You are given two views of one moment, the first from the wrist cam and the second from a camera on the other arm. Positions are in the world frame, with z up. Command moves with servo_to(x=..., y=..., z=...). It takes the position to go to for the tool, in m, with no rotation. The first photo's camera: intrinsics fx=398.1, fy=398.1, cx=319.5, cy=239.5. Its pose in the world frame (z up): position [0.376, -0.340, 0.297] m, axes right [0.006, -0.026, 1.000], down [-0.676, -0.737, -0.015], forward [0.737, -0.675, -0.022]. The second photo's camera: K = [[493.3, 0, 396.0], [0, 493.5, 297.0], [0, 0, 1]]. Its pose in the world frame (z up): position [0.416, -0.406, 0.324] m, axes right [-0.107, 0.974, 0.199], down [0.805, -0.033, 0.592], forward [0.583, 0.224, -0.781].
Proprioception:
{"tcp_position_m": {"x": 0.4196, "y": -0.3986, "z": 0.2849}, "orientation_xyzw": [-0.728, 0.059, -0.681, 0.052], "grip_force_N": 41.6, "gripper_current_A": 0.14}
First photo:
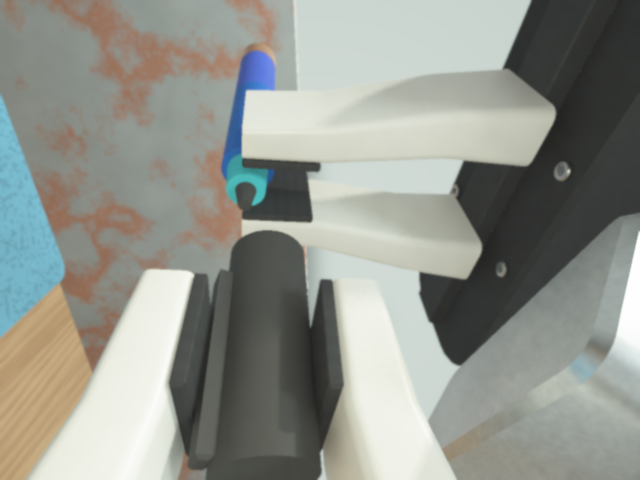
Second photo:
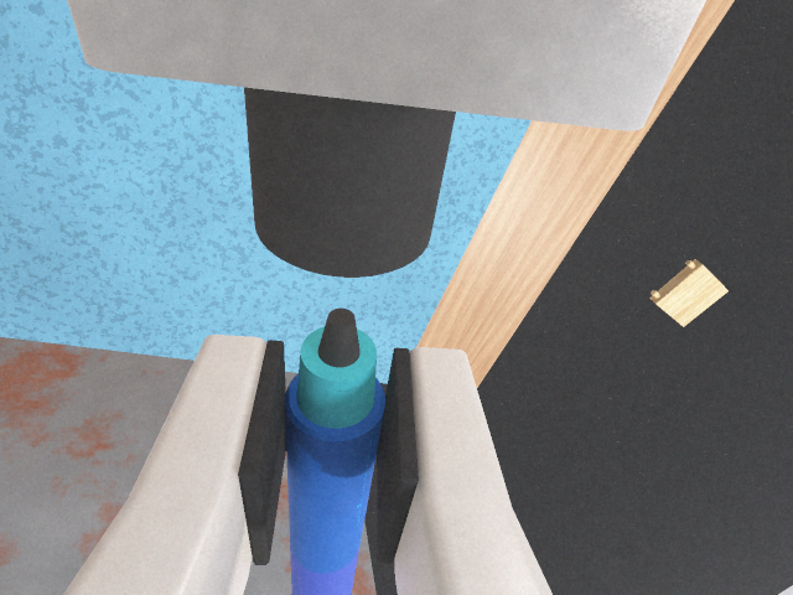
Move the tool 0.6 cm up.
servo_to(x=0.4196, y=-0.3986, z=0.2909)
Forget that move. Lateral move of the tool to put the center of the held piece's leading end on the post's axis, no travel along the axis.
servo_to(x=0.4191, y=-0.3974, z=0.2791)
